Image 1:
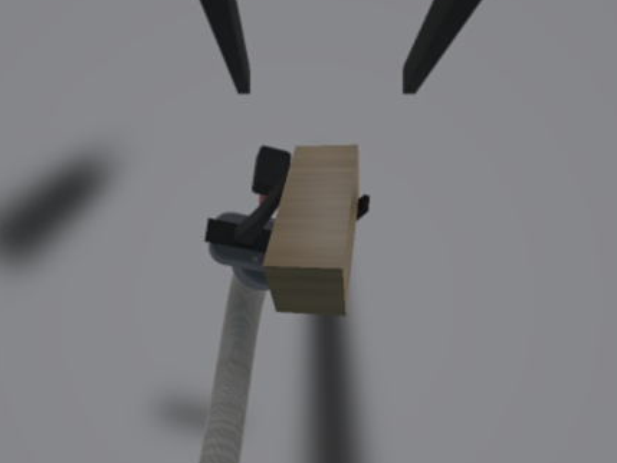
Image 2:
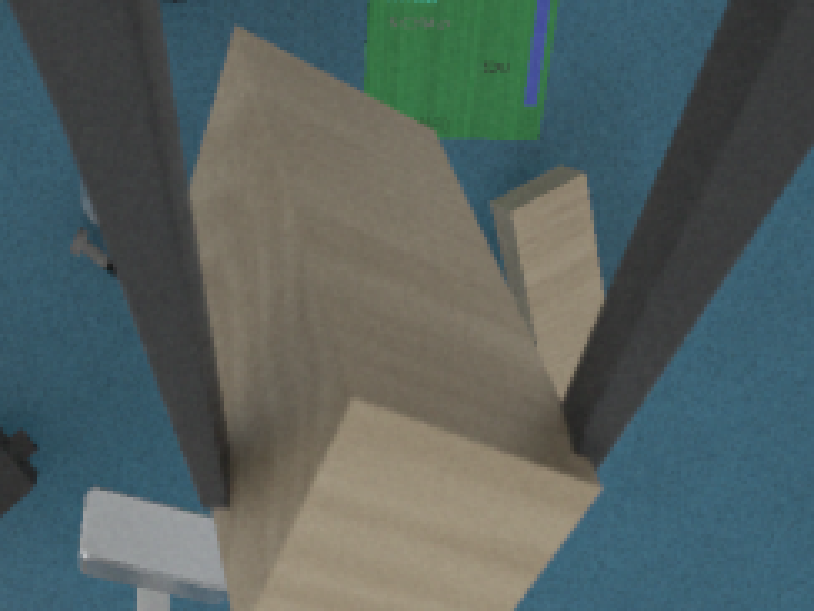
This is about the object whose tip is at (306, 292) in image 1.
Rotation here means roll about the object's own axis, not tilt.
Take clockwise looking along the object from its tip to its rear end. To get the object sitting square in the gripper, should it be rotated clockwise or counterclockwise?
clockwise
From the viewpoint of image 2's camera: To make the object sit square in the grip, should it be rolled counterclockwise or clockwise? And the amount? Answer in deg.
25° counterclockwise
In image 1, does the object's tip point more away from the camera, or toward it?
toward
